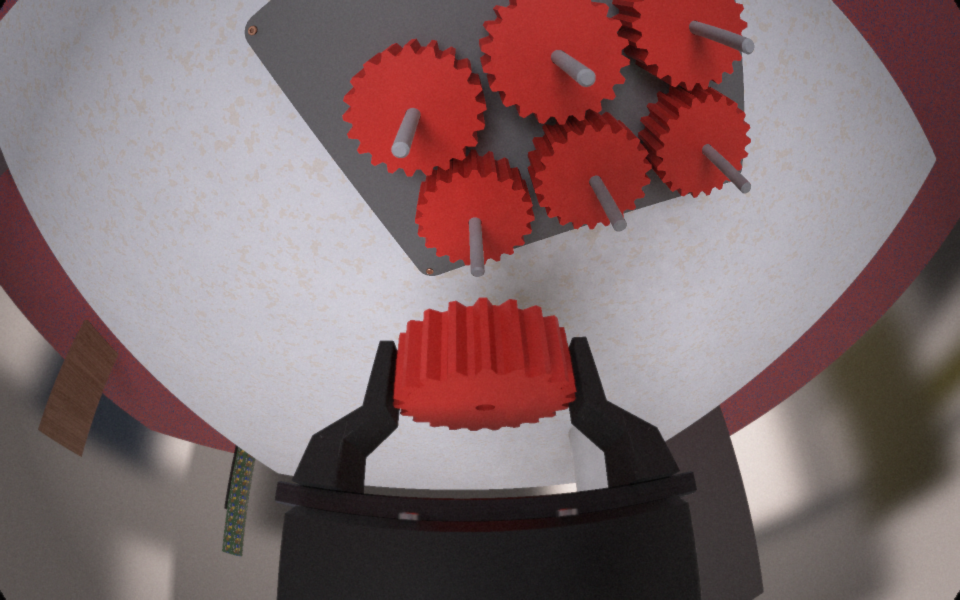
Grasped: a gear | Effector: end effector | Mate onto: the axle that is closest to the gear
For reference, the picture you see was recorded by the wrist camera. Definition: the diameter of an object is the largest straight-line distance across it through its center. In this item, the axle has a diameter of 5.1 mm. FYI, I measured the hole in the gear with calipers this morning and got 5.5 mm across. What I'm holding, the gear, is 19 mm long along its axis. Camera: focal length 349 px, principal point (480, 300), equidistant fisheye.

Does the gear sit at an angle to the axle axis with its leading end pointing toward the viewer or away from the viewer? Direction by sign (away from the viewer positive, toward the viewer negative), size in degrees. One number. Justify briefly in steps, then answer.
Leading end at (482, 347)
10 mm back along its center line: (483, 377)
If it were straight, that would be at (484, 376)
The difference has a component of 1.1 px away from the viewer
At about 1.59 px/mm, that's 1.1 / 1.59 = 0.7 mm
Its rear end leans asin(0.7 / 10) = 4° that way, so its leading end points toward the viewer
Answer: -4
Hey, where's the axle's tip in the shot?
(477, 273)
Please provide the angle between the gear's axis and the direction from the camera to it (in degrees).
61 deg
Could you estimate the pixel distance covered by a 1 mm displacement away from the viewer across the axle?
1.9
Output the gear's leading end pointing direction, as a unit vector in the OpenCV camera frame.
[-0.04, -0.80, 0.59]
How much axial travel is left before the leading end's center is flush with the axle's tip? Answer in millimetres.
31.7 mm
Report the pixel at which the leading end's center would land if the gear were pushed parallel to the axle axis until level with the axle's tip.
(478, 273)
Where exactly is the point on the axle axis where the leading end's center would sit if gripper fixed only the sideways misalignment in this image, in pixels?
(482, 347)
